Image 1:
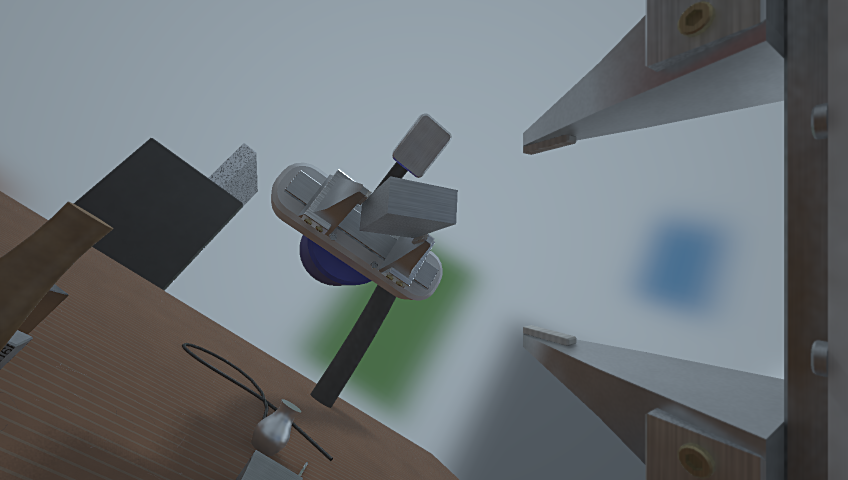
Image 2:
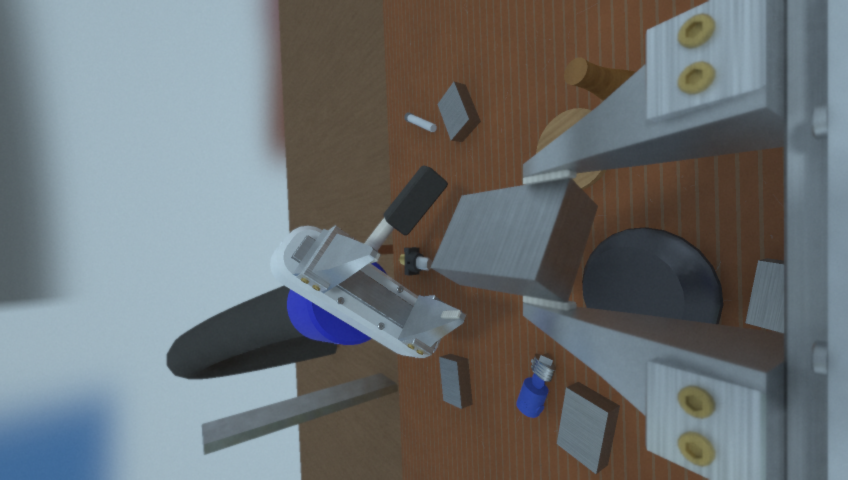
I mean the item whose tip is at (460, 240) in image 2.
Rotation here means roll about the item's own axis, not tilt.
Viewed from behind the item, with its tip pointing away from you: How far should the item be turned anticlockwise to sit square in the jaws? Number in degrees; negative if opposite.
28
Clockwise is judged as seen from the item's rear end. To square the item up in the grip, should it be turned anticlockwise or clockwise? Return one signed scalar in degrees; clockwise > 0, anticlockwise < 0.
-28
